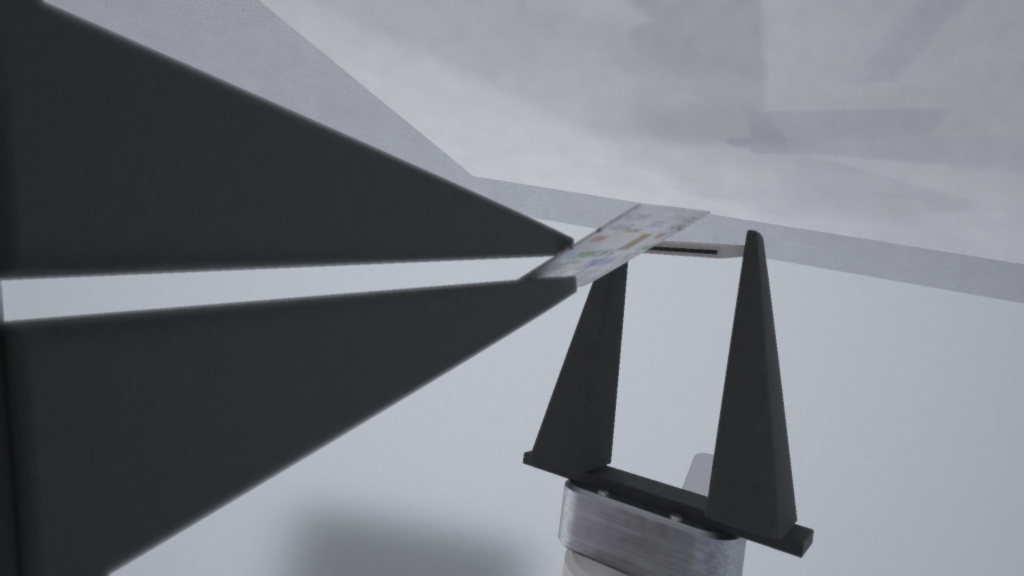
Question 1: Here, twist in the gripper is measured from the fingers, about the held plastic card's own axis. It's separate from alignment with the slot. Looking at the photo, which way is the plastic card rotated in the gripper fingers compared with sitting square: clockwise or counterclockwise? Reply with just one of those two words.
counterclockwise
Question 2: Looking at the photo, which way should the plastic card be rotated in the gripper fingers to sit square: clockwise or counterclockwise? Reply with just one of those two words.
clockwise
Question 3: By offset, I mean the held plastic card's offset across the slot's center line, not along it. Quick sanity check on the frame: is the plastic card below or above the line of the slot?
Below
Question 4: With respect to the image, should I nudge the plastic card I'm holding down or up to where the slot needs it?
up
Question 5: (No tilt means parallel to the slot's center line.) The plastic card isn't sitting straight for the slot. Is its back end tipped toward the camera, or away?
Toward
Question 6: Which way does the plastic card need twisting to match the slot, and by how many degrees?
Clockwise, 33°
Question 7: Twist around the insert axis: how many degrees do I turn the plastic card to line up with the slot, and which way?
33°, clockwise
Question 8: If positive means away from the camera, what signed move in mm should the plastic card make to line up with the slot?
+7.5 mm
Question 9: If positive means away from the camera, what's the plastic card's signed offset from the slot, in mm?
-7.5 mm
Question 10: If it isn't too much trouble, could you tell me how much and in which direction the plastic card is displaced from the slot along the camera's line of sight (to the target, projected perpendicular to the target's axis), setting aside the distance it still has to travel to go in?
7.5 mm toward the camera
